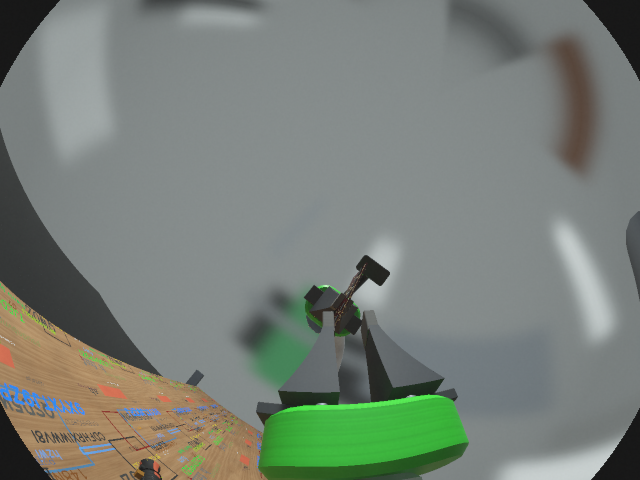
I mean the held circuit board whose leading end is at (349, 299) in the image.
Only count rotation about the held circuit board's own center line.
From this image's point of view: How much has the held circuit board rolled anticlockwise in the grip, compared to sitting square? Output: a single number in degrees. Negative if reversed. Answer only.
8.9
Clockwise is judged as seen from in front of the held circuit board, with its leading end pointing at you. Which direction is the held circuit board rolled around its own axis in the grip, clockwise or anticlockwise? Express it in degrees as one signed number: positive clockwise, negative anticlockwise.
-8.9
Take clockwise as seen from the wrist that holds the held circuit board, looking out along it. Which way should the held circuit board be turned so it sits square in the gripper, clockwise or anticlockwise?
anticlockwise
